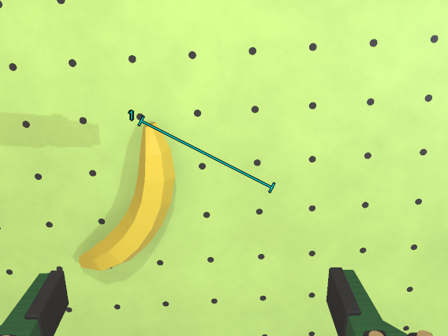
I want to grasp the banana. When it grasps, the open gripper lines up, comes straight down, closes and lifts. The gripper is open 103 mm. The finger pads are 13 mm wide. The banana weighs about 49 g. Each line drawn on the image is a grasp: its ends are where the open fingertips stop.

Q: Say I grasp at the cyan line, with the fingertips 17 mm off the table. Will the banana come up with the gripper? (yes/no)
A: no
